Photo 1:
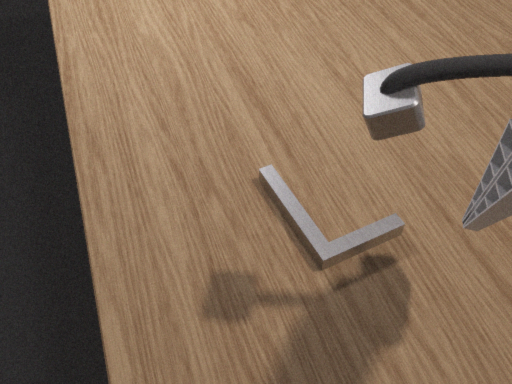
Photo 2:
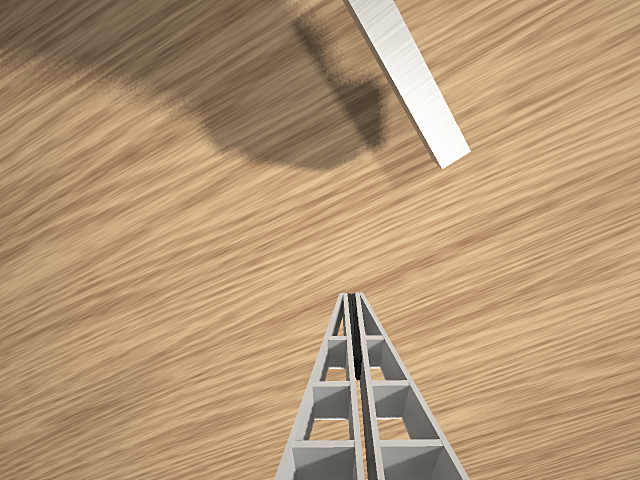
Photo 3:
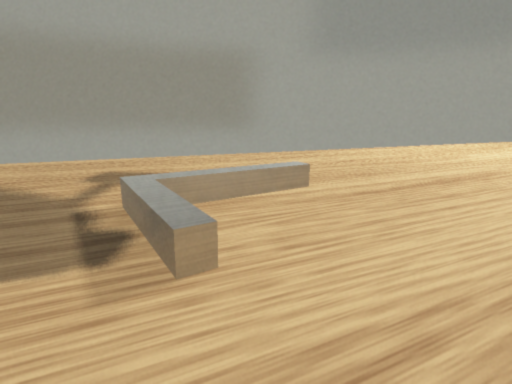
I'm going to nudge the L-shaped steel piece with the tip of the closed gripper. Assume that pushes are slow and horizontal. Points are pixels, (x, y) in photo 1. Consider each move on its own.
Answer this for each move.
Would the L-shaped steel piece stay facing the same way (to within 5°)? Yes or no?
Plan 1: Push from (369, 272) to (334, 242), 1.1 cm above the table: Yes
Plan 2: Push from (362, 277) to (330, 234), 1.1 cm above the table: Yes
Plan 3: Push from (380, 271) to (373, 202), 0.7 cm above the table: No
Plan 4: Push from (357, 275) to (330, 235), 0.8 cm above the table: Yes
